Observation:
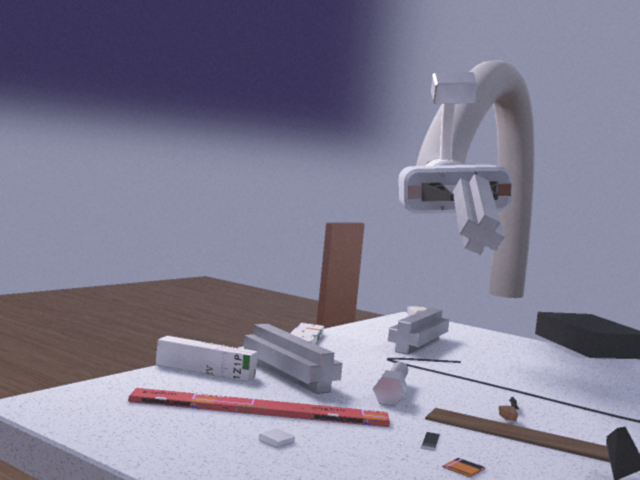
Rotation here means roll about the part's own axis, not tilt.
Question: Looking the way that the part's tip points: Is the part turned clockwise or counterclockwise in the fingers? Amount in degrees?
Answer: counterclockwise, 26 deg

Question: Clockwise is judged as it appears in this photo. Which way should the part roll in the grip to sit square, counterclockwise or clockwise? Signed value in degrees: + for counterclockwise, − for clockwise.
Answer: +26

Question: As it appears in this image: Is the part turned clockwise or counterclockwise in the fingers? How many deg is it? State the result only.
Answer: clockwise, 26 deg

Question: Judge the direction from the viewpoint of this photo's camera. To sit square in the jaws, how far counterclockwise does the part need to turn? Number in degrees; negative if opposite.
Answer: +26
